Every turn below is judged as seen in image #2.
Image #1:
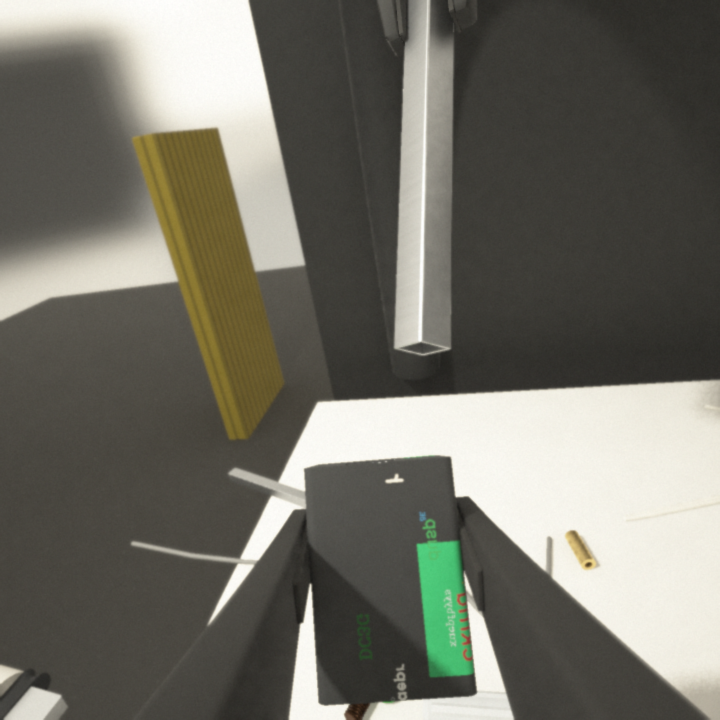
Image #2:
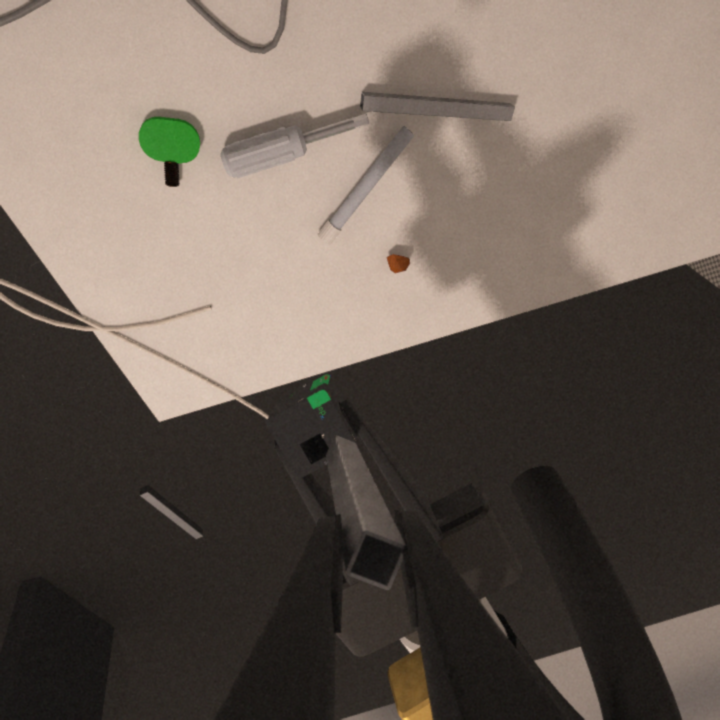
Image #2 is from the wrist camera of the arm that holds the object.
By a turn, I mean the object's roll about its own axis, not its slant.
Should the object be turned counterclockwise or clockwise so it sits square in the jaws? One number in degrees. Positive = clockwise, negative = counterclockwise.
-27.3
